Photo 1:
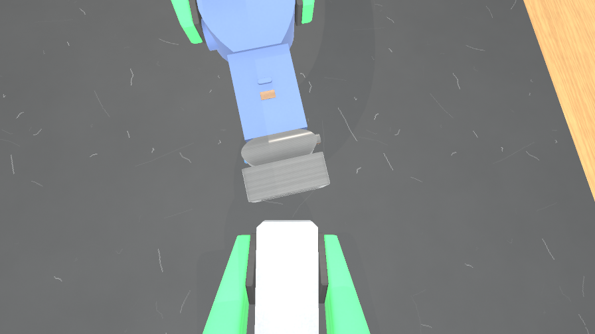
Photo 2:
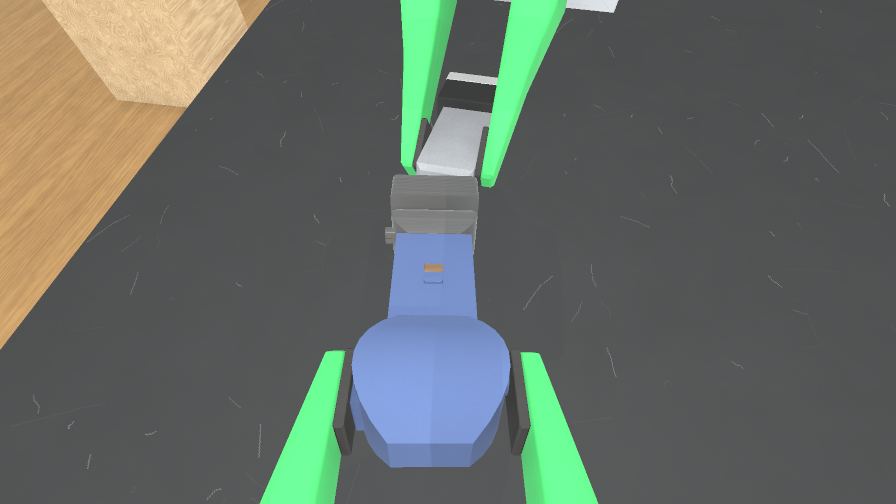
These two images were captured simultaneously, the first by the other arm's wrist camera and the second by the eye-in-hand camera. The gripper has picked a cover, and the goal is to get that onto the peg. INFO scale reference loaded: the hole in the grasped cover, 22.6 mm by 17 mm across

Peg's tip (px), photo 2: (443, 187)
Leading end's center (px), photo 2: (434, 201)
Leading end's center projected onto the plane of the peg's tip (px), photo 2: (441, 185)
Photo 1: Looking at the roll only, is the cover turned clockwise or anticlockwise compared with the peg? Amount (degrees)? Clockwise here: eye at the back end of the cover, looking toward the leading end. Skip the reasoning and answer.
0.0°
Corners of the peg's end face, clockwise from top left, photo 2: (420, 170), (467, 177), (465, 203), (420, 196)
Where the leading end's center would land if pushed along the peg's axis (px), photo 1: (289, 220)
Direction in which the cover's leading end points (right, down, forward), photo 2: [-0.02, -0.69, 0.72]
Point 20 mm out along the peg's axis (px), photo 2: (429, 221)
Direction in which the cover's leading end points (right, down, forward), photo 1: [0.22, 0.97, -0.11]
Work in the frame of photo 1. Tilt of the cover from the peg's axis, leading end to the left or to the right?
Right
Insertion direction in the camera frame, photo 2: [0.20, -0.67, 0.71]
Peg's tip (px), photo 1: (287, 220)
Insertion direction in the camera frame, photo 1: [0.00, 0.99, -0.12]
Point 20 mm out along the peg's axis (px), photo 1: (287, 166)
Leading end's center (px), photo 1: (289, 193)
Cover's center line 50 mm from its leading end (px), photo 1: (261, 67)
